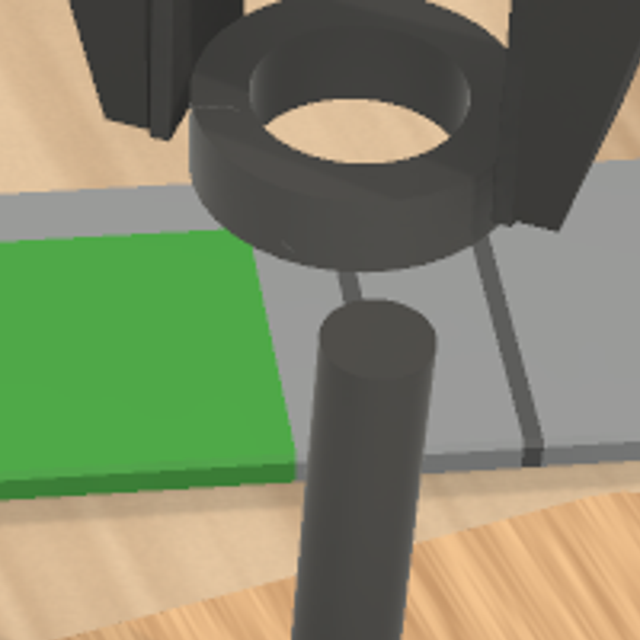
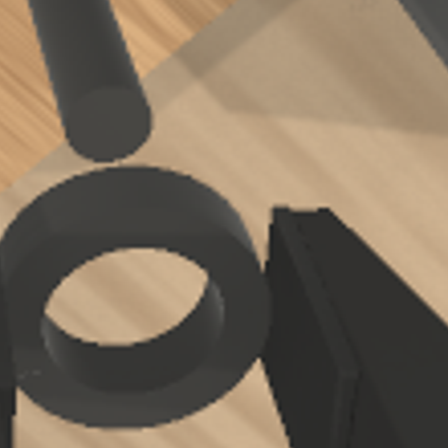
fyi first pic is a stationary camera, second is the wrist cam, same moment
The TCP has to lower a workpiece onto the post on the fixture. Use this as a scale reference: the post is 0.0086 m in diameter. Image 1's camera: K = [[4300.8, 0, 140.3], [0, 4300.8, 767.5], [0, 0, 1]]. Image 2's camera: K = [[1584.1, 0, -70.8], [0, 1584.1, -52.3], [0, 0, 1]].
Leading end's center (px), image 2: (121, 275)
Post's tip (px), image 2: (108, 125)
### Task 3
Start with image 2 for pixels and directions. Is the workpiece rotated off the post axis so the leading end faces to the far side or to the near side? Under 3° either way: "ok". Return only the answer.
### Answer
ok
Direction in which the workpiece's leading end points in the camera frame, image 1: [-0.01, 0.68, 0.73]
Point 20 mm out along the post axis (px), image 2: (150, 254)
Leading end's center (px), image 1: (355, 167)
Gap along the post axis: 18.2 mm
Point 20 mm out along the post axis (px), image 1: (400, 124)
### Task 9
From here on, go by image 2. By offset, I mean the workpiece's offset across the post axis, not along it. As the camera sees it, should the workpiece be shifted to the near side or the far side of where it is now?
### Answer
the near side
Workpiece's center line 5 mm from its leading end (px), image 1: (358, 109)
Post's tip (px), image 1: (377, 338)
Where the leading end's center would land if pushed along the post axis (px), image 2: (86, 157)
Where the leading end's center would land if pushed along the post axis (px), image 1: (336, 362)
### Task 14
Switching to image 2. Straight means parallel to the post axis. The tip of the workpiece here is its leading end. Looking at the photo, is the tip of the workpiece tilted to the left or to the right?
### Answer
To the right.
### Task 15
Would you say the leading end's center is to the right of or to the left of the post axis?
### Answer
Left
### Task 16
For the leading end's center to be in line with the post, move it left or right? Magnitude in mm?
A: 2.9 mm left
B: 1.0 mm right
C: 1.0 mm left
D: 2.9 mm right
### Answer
D
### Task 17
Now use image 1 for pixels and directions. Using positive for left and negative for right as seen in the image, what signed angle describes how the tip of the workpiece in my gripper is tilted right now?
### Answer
-1.7°
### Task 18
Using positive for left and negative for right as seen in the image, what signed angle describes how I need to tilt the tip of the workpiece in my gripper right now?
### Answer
1.7°
